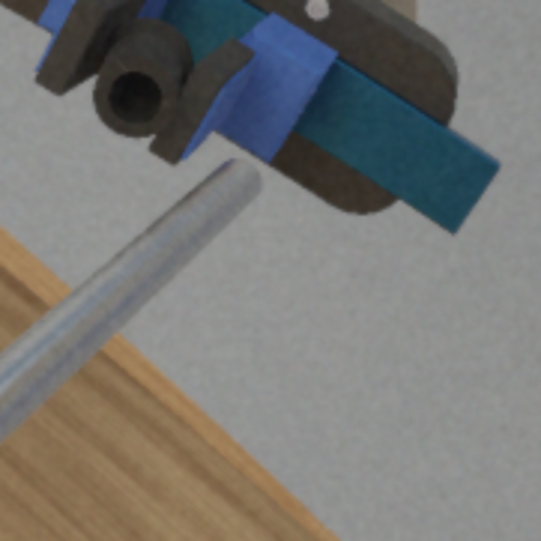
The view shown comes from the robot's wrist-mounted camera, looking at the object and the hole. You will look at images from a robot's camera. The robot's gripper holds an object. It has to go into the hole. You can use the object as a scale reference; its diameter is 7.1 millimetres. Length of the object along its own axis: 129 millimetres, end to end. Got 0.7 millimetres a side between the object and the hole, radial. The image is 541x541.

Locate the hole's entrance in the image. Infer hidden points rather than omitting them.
(135, 98)
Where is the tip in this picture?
(239, 180)
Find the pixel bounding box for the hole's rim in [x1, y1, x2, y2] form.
[107, 71, 162, 123]
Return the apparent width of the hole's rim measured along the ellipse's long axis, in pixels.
55 px
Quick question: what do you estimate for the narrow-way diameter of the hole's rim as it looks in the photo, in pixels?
52 px
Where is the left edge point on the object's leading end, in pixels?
(217, 174)
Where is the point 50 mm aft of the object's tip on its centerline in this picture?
(102, 305)
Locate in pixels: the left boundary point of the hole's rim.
(108, 93)
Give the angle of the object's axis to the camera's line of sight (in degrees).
26°
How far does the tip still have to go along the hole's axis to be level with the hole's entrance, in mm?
11.9 mm
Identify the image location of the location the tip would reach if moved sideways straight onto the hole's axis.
(128, 119)
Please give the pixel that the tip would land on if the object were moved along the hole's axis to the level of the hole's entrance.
(240, 156)
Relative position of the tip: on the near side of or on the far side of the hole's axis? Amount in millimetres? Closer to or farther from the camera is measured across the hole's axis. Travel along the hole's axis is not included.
Far side, 6.4 mm
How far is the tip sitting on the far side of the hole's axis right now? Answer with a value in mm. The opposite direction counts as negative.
6.4
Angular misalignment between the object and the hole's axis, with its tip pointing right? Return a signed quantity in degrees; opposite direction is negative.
18
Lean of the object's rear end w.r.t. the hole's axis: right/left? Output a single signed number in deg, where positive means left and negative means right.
18
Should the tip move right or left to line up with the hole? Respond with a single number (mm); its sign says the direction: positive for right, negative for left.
-17.5
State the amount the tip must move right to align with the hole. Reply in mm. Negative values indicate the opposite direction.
-17.5
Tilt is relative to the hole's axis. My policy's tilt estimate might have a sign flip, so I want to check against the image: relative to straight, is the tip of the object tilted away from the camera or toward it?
The tip is tilted toward the camera.
